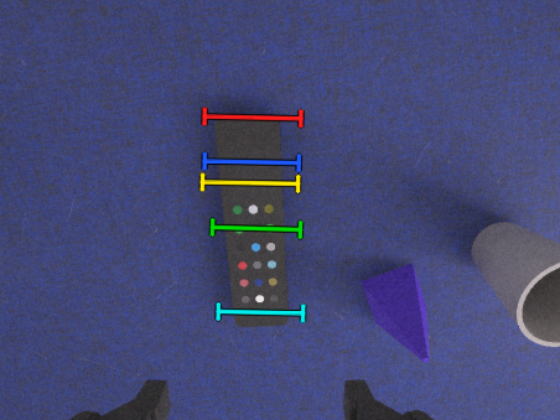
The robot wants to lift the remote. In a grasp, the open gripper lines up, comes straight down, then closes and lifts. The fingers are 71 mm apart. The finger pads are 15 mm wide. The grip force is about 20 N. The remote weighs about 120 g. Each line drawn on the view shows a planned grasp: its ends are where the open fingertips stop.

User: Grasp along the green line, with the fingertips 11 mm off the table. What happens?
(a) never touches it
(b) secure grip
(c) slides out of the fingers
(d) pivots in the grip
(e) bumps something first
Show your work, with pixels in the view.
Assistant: Open fingertips: (212, 227) and (300, 229)
Way in: clear.
The fingers overlap it by 8 mm from their tips.
Width at the pads: 47 mm
Once gripped, the pads press on it head-on.
Weight: about 120 g
Center of mass: (255, 228), 2 mm horizontally from the middle of where it's gripped
The pads can hold that.
Answer: b
